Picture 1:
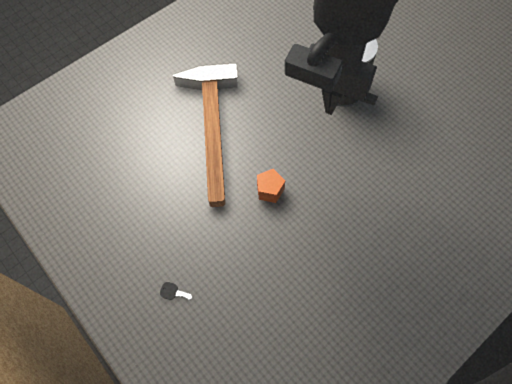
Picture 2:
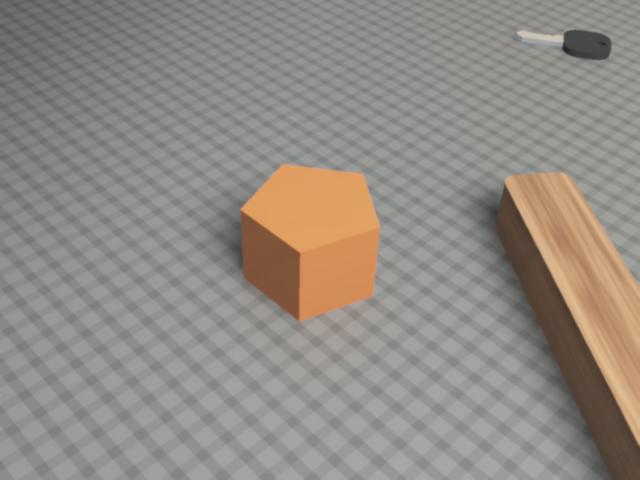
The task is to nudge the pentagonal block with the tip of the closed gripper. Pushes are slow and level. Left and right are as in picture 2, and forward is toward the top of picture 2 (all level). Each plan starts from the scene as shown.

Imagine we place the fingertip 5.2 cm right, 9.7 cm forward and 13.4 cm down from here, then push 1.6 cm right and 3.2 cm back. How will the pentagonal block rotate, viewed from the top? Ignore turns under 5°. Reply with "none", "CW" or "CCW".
none

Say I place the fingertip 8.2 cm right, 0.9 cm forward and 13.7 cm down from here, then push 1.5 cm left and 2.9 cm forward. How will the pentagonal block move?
It slides, and turns clockwise by about 35° (seen from above).

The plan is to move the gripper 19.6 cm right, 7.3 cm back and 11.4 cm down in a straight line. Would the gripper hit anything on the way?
No.
